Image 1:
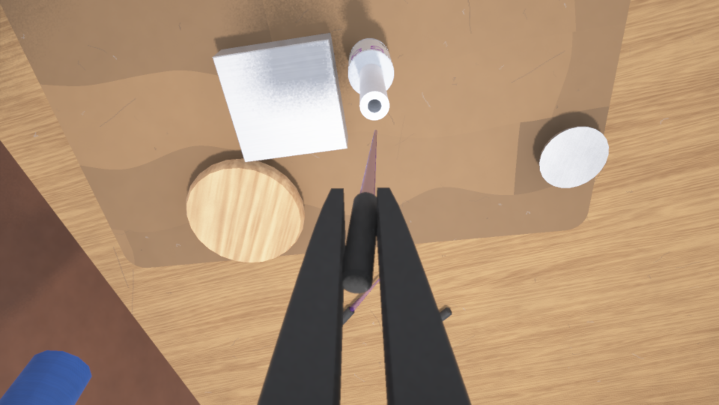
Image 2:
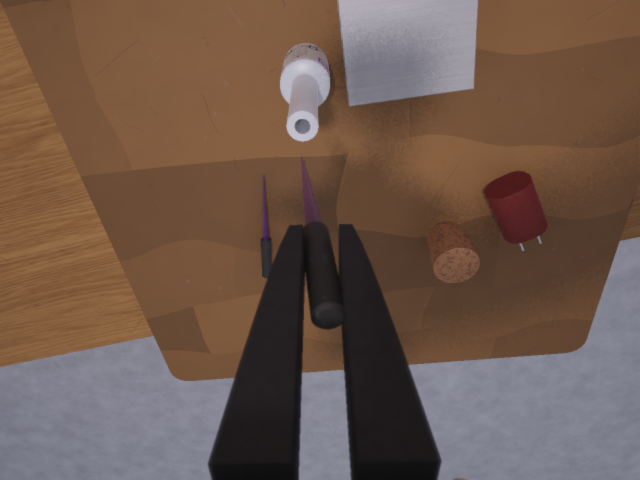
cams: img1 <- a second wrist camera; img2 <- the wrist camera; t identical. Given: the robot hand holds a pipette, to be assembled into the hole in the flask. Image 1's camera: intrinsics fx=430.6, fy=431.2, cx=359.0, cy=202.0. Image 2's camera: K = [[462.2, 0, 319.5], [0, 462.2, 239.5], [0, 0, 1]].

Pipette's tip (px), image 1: [375, 130]
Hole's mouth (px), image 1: [374, 106]
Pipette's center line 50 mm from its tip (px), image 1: [367, 197]
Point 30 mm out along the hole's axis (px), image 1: [377, 129]
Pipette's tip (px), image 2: [302, 157]
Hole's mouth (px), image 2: [302, 126]
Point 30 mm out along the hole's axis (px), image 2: [300, 156]
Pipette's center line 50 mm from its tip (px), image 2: [313, 227]
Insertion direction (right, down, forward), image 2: [-0.01, -0.58, 0.81]
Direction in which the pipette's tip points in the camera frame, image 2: [-0.10, -0.55, 0.83]
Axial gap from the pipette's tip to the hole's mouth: 0.0309 m
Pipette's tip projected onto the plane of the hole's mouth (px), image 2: [303, 126]
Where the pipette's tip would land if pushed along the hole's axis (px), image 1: [373, 106]

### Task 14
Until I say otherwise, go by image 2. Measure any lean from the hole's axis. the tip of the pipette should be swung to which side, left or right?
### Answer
right

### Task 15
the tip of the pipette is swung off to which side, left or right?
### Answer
left

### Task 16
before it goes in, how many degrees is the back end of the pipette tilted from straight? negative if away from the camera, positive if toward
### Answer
+3°

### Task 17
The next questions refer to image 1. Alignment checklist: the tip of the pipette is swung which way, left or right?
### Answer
right

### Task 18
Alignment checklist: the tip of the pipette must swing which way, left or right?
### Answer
left
